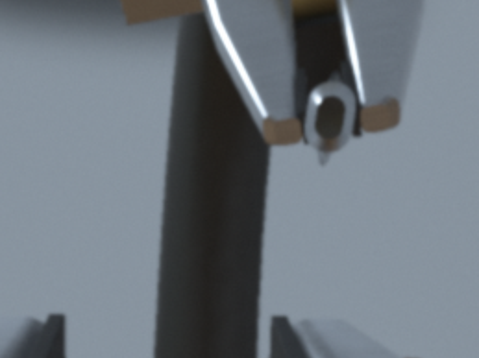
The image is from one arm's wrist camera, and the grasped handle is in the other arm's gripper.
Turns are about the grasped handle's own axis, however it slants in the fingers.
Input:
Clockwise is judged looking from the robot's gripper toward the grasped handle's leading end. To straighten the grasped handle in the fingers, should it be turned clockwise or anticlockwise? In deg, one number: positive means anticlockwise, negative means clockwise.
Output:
-16

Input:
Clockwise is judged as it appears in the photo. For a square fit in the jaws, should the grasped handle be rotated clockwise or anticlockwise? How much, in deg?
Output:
Anticlockwise, 16°

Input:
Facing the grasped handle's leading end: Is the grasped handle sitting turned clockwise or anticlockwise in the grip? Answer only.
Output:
Clockwise

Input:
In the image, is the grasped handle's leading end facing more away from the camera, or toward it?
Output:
Toward

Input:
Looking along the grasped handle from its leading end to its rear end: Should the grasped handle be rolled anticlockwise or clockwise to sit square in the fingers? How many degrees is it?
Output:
Anticlockwise, 16°
